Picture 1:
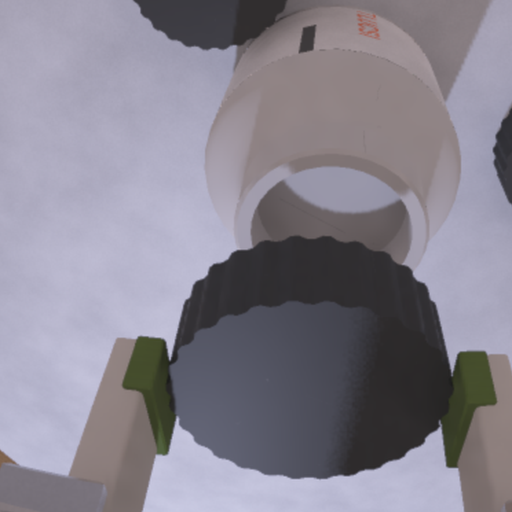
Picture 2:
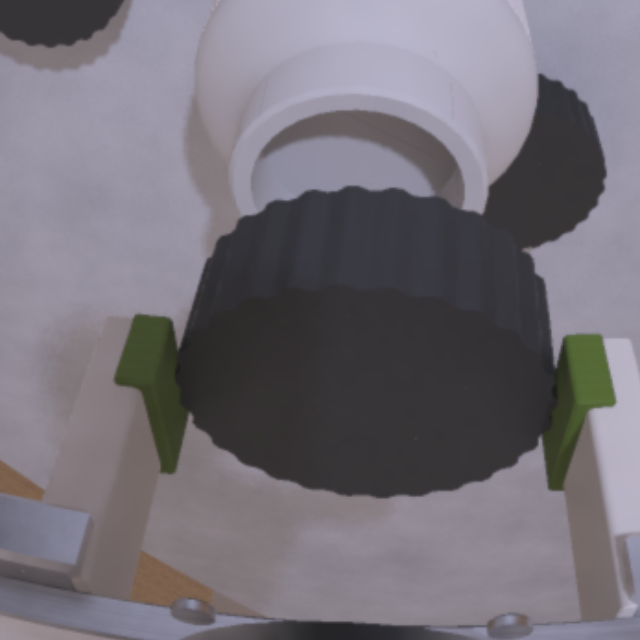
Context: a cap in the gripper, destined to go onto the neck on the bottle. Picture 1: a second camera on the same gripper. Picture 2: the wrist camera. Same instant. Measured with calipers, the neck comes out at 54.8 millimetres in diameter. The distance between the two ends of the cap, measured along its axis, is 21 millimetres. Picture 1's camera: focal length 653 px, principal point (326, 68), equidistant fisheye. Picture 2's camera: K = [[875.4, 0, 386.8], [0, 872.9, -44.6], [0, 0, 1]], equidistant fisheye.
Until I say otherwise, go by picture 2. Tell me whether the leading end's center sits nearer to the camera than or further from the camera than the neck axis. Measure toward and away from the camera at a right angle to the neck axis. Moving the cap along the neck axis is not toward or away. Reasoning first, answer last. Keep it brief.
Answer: Picture 2: leading end at (372, 314), neck at (357, 194)
Picture 1: leading end at (309, 337), neck at (331, 236)
Let g be the gap along the axis, d the offset away from picture 2's camera, and s the offset to the right in picture 2
s ≈ 4.3 mm
In picture 2 it looks 21.1 mm out along the axis: 0.68 g + 0.74 d - 0.01 s = 21.1
In picture 1 it looks 24.4 mm out along the axis: 0.58 g - 0.82 d - 0.04 s = 24.4
Solving: g = 36.0 mm, d = -4.5 mm
Answer: nearer
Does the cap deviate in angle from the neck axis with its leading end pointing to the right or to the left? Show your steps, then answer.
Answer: Leading end at (372, 314)
20 mm back along its center line: (364, 405)
If it were straight, that would be at (368, 406)
The difference has a component of 4.6 px to the left
At about 6.33 px/mm, that's 4.6 / 6.33 = 0.7 mm
Its tail end leans asin(0.7 / 20) = 2° that way, so its leading end points to the right
Answer: right
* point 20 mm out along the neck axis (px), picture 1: (330, 281)
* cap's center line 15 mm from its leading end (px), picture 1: (309, 384)
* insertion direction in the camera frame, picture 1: [0.02, -0.35, 0.94]
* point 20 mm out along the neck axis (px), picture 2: (352, 263)
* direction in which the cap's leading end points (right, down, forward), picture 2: [0.06, -0.44, 0.90]
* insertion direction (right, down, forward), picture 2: [0.02, -0.45, 0.89]
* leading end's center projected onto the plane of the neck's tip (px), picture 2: (379, 180)
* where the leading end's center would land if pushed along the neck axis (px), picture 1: (315, 248)
